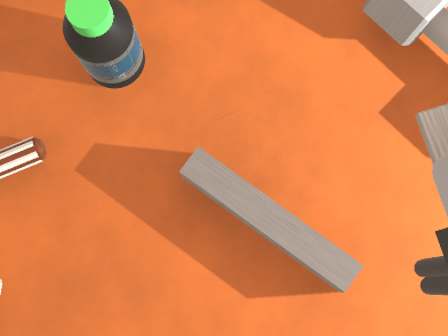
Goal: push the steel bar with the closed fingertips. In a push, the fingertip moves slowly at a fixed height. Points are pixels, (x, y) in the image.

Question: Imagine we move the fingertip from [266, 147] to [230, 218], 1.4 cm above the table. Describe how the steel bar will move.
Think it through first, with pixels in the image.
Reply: In the image, it goes mostly down.
The center of mass is at [269, 219].
The push's line passes left of the center of mass.
Pushing down, left of the center of mass, turns it counterclockwise.
Answer: It slides, and turns counterclockwise by about 25° (seen from above).
